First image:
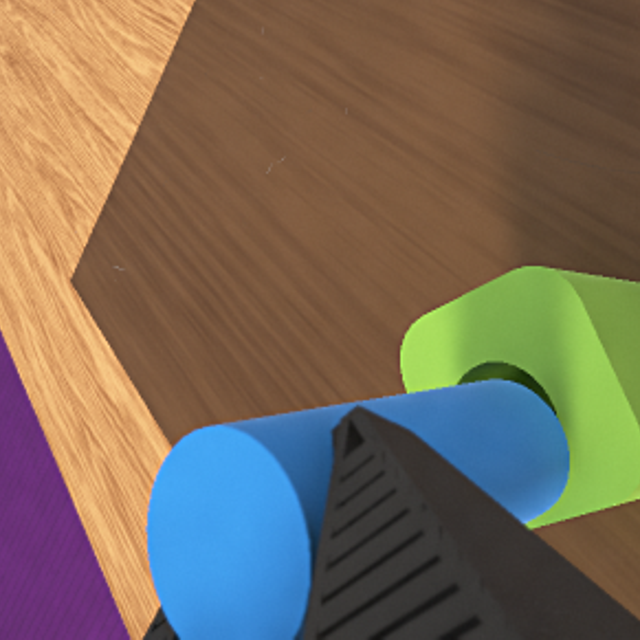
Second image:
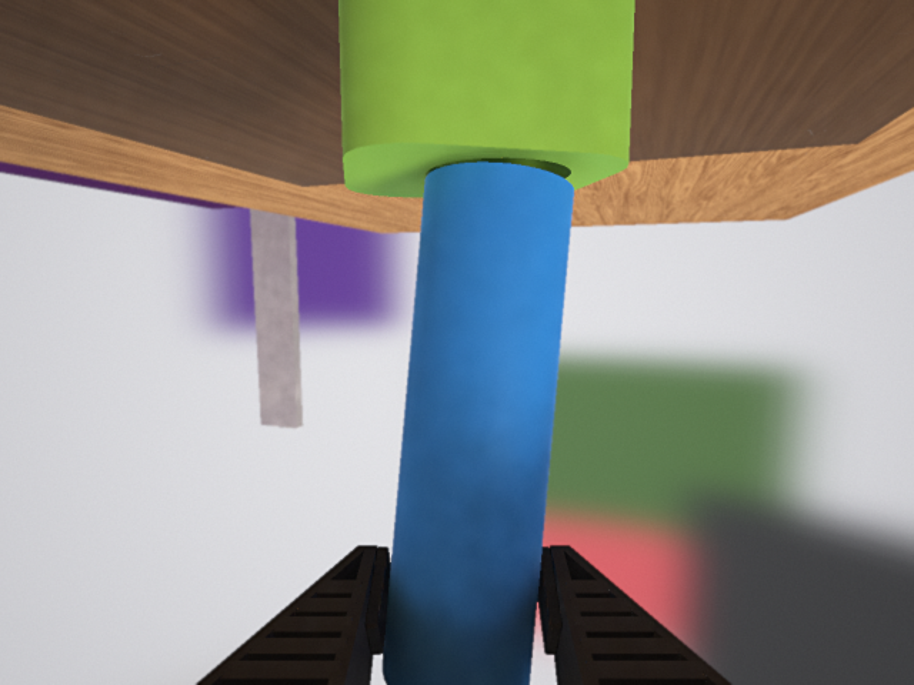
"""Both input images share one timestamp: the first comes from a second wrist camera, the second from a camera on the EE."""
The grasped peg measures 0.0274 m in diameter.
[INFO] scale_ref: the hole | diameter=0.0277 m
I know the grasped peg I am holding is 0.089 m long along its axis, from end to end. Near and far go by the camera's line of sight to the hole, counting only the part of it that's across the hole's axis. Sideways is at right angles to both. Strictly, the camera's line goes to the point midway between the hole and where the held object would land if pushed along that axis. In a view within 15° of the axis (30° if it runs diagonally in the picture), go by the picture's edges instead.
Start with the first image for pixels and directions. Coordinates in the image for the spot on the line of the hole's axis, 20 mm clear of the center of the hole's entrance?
[448, 433]

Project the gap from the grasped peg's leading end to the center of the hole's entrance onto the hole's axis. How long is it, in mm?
3.3 mm

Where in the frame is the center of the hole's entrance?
[501, 428]

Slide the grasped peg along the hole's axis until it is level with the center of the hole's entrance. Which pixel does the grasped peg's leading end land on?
[512, 446]

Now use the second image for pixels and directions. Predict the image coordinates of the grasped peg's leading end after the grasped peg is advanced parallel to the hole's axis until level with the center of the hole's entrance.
[499, 170]

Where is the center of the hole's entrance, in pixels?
[498, 175]

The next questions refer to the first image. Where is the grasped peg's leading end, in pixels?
[504, 447]

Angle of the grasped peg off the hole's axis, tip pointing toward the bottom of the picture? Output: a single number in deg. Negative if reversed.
-4

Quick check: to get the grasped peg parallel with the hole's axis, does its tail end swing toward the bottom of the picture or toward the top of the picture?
up

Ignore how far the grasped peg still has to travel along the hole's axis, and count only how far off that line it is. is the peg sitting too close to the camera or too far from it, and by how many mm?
too close to the camera, 1.8 mm

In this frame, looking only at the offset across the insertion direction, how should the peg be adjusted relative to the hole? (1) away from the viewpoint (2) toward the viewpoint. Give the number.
1

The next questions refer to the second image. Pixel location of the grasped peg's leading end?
[498, 189]

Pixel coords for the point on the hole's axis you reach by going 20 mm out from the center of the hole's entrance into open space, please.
[497, 279]

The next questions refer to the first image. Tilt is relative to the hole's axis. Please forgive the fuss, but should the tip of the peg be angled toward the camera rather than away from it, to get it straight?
Yes

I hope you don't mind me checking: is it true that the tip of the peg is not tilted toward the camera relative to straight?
Yes

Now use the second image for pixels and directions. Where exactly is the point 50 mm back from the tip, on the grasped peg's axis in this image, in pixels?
[474, 457]

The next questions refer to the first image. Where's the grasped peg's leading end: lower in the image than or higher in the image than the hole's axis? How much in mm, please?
lower, 3.9 mm

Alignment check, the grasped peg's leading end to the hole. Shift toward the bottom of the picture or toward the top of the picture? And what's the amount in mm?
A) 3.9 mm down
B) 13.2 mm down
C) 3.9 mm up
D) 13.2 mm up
C

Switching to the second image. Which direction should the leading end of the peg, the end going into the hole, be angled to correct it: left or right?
left

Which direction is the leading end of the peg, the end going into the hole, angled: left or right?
right

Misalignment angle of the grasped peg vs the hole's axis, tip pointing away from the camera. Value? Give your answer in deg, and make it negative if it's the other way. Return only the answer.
7

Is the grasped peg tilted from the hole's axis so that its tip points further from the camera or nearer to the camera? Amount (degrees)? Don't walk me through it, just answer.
further, 7°
